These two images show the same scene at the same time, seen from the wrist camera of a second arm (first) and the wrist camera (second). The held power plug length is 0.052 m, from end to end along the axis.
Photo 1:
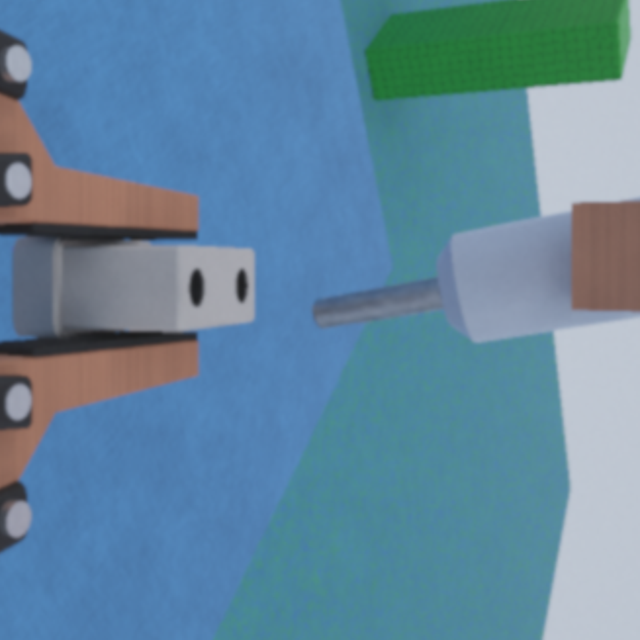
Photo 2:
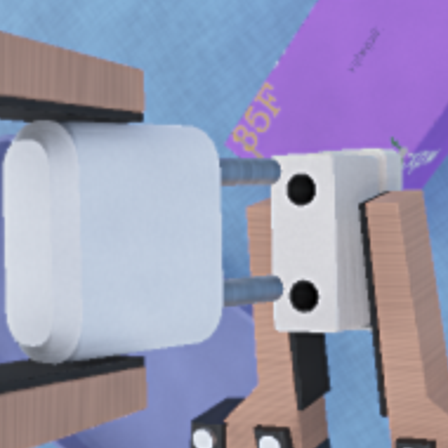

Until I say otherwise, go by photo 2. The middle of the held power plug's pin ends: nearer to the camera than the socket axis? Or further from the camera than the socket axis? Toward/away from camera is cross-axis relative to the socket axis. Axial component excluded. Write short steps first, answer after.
Photo 2: tip at [273, 229], socket at [302, 242]
Photo 1: tip at [335, 312], socket at [220, 286]
Let g be the gap along the axis, d the offset away from photo 2's camera, and s the offset downward in photo 2
s ≈ -2.5 mm
In photo 2 it looks 4.5 mm out along the axis: 0.45 g + 0.89 d + 0.01 s = 4.5
In photo 1 it looks 17.7 mm out along the axis: 0.93 g - 0.02 d - 0.38 s = 17.7
Solving: g = 17.9 mm, d = -4.0 mm
Answer: nearer
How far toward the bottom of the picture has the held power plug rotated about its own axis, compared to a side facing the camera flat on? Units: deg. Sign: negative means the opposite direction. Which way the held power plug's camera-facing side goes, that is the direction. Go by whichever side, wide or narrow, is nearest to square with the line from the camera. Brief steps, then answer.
Across its tip, its midline runs from [272, 159] to [275, 300]
Square to the camera, that would run from [269, 159] to [277, 300]
So it's rolled about 3° toward the bottom of the picture
Answer: 3
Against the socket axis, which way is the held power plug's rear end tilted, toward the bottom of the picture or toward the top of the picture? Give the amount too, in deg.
0 degrees
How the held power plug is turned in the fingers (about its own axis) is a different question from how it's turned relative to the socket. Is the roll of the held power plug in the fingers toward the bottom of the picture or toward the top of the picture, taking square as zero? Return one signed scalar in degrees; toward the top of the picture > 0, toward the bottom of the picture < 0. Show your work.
Across its tip, its midline runs from [272, 159] to [275, 300]
Square in the fingers, that would run from [272, 159] to [275, 300]
So it's rolled about 0°
Answer: 0
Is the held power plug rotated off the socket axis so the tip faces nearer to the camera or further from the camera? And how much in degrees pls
11 degrees nearer
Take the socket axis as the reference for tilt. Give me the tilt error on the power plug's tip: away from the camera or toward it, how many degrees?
Toward the camera, 11°
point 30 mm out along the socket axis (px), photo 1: [409, 288]
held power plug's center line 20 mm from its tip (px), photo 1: [465, 289]
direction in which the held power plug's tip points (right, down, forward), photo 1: [-0.89, 0.19, 0.41]
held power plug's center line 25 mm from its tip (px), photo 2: [167, 235]
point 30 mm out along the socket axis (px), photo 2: [215, 248]
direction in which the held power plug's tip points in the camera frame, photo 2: [0.71, -0.02, 0.70]
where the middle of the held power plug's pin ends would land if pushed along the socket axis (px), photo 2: [322, 227]
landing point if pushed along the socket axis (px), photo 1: [226, 310]
